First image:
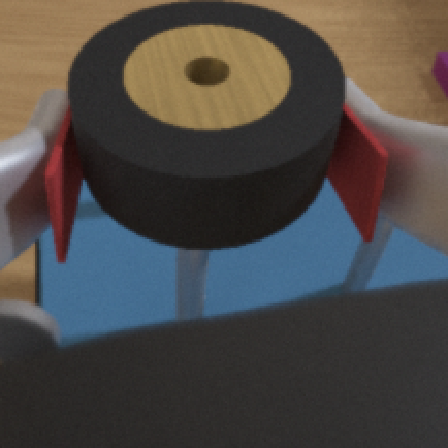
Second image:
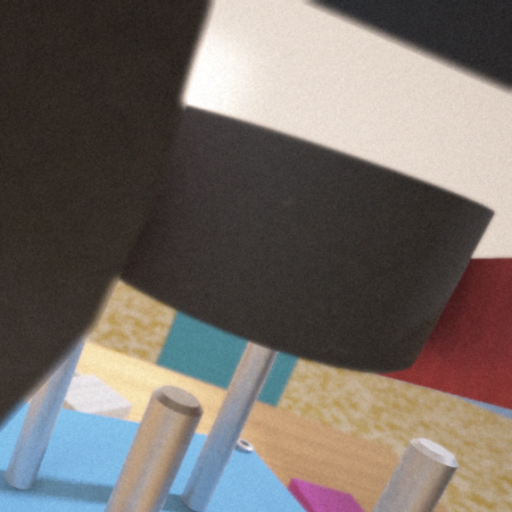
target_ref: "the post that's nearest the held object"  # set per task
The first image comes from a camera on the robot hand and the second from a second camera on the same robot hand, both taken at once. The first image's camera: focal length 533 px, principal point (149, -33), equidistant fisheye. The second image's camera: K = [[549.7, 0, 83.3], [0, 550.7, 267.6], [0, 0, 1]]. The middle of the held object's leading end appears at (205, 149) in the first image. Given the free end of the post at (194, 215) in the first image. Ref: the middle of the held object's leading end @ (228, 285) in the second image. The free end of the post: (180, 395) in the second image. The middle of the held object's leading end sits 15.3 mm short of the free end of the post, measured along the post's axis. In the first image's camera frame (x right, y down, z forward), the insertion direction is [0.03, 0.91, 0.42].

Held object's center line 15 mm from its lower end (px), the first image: (206, 86)
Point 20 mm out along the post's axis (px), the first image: (197, 143)
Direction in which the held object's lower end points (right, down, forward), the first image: [0.05, 0.89, 0.45]
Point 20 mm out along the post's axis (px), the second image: (240, 253)
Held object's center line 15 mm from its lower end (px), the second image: (274, 174)
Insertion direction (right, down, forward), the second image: [-0.33, 0.92, 0.22]
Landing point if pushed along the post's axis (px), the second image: (185, 387)
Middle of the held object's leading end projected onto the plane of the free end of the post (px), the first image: (202, 202)
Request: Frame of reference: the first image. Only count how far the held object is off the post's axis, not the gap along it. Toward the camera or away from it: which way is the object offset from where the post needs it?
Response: Away
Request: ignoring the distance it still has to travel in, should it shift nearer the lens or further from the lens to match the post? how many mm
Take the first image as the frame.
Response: nearer the lens, 3.3 mm
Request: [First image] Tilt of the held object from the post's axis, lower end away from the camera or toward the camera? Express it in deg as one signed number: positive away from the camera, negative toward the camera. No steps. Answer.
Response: 2.2
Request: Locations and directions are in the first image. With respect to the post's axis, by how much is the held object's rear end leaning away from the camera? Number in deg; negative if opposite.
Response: -2.2
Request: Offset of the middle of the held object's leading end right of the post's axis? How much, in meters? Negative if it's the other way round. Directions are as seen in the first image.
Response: 0.0014
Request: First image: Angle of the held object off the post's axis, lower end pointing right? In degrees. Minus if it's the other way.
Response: 0.8
